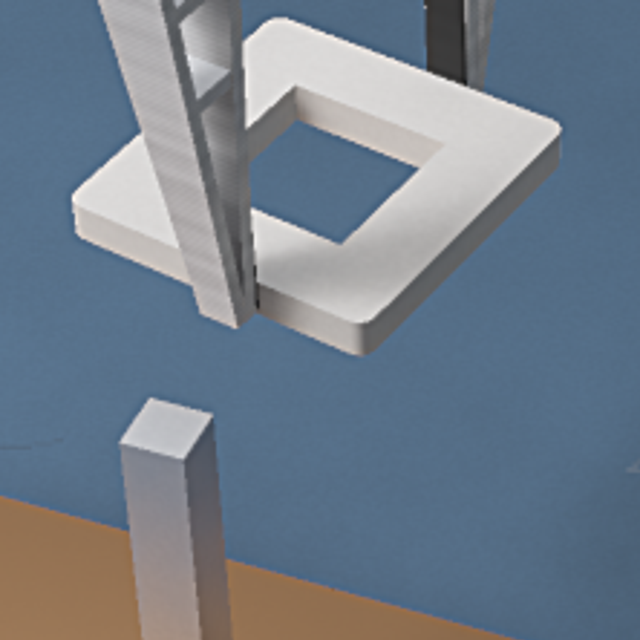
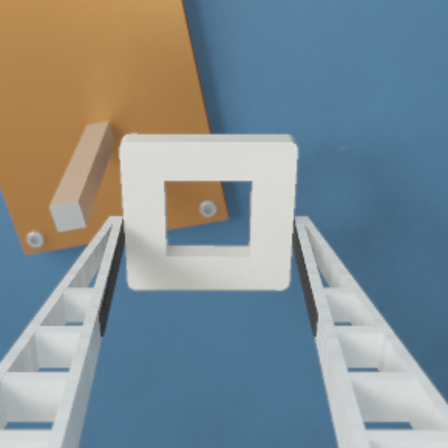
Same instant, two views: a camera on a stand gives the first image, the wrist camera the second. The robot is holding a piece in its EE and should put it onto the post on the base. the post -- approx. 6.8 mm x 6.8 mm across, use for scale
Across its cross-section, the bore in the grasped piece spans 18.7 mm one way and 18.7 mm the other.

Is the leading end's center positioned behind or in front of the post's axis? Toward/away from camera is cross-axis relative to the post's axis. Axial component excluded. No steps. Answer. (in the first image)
Behind
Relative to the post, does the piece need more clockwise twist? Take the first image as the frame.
No.
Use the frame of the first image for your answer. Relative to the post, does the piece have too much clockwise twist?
Yes.
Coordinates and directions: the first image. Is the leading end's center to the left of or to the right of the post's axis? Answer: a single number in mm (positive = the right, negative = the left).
+17
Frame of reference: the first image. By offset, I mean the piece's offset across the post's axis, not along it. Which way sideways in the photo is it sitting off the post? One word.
right
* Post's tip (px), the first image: [166, 428]
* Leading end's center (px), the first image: [319, 197]
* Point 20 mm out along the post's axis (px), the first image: [150, 268]
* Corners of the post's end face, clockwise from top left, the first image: [149, 397], [213, 414], [183, 459], [119, 442]
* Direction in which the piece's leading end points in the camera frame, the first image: [0.06, 0.68, 0.73]
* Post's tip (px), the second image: [67, 216]
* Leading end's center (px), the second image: [208, 209]
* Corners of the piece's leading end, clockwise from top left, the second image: [121, 133], [295, 133], [286, 278], [130, 278]
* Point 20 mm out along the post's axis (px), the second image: [48, 265]
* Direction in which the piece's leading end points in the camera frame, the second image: [0.00, -0.42, 0.91]
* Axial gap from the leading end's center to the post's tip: 5 mm
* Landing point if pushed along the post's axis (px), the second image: [208, 200]
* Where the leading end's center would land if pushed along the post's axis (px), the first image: [321, 232]
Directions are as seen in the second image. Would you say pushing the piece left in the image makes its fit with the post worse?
No
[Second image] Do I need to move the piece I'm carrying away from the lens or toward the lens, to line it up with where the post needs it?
I need to move it away from the lens.
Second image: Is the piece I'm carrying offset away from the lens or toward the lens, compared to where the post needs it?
It's offset toward the lens.
